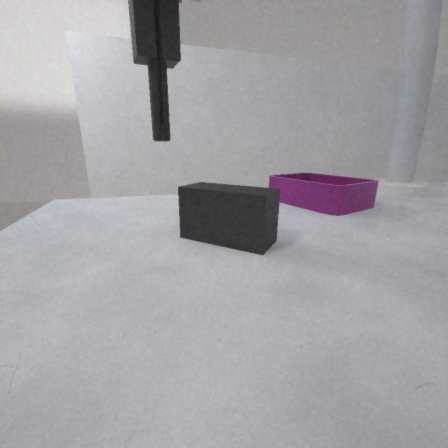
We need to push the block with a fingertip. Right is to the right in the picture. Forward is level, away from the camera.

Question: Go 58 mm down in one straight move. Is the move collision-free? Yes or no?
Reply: Yes
